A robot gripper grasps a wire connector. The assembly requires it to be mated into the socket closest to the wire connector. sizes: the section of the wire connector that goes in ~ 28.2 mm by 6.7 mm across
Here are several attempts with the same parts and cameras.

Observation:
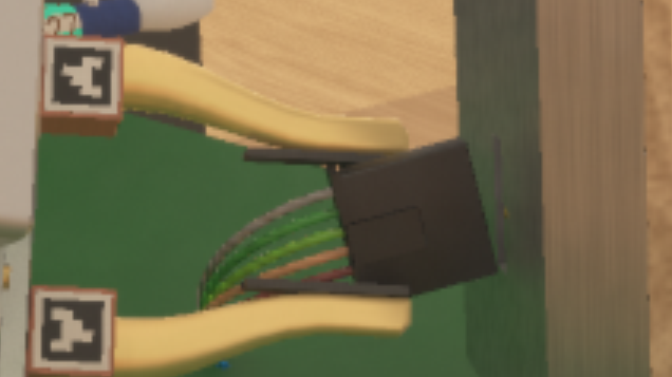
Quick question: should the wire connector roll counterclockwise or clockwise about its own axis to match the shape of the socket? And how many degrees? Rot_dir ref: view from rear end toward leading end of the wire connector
clockwise, 5°
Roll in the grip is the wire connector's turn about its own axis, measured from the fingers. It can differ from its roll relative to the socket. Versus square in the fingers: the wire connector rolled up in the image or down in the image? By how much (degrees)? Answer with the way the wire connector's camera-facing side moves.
down, 27°
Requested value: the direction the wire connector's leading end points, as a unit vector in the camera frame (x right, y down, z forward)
[0.97, -0.26, 0.02]

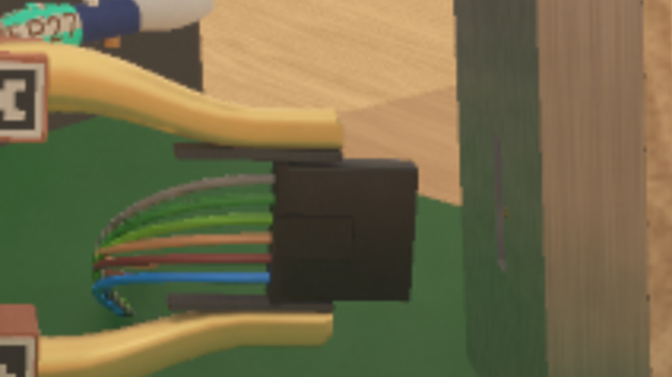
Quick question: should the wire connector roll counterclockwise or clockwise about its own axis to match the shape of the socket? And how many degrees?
0°
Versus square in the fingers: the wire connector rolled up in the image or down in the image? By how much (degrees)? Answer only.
0°
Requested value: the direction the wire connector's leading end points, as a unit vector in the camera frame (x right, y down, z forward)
[1.00, 0.02, 0.07]

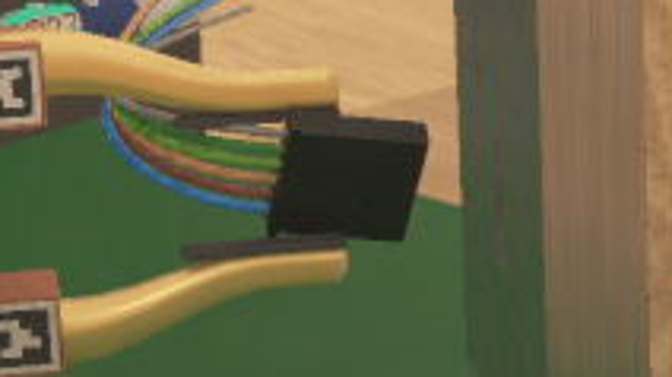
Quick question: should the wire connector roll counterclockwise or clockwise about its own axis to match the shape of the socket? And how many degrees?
counterclockwise, 24°
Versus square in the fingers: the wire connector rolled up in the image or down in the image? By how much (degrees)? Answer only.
down, 24°
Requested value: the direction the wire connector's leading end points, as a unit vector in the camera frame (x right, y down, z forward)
[0.99, 0.09, 0.06]

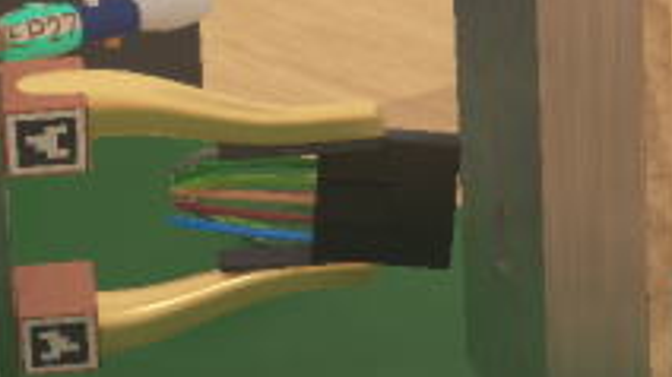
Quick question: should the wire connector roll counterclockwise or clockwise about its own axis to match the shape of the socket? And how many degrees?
counterclockwise, 5°
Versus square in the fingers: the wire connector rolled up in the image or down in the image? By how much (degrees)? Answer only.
up, 18°
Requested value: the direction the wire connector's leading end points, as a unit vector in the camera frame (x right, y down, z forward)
[0.99, 0.06, -0.09]
